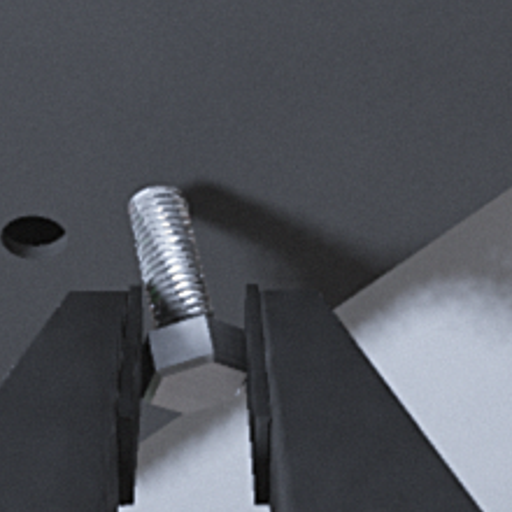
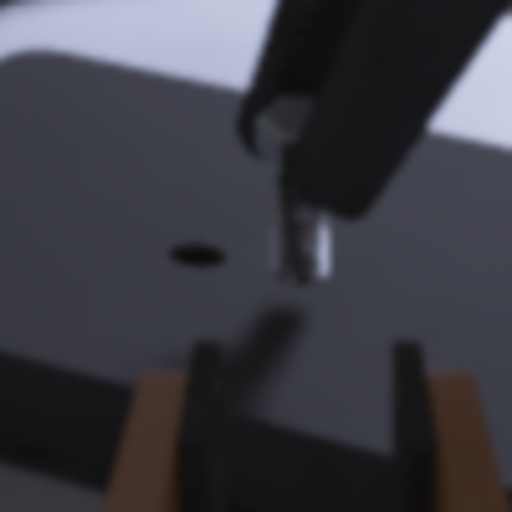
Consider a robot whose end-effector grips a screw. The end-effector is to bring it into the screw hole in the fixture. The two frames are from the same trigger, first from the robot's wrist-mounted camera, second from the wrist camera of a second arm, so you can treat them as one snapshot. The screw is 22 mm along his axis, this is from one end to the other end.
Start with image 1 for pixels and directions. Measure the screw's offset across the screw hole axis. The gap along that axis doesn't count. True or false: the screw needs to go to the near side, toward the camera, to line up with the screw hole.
False
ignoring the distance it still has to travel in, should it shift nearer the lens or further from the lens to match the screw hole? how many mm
further from the lens, 9.1 mm
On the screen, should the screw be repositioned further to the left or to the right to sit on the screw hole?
It should be repositioned further to the left.
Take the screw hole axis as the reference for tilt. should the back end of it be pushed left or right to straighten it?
left
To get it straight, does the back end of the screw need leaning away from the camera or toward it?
Toward the camera
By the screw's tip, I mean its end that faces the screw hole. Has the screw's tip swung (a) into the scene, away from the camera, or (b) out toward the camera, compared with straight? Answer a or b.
b
